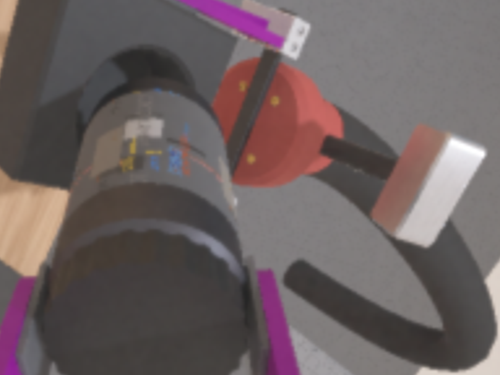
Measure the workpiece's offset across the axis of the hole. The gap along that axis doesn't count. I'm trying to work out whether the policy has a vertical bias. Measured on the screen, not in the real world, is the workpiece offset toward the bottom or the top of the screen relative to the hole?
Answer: Bottom
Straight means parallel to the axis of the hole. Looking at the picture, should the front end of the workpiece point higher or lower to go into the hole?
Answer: lower
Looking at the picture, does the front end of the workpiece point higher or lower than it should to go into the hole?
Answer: higher
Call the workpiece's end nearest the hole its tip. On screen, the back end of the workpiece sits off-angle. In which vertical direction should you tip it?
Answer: Up
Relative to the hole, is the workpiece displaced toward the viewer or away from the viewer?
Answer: Toward the viewer
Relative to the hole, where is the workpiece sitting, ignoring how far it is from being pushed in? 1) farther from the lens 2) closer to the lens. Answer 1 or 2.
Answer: 2
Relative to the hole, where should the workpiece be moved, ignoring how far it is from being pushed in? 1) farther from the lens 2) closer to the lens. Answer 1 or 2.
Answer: 1
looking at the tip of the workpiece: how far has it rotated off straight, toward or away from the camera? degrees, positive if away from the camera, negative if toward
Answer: +25°
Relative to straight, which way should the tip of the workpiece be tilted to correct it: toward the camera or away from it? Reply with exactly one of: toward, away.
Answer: toward
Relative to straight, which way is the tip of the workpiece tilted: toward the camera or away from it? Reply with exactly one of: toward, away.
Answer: away
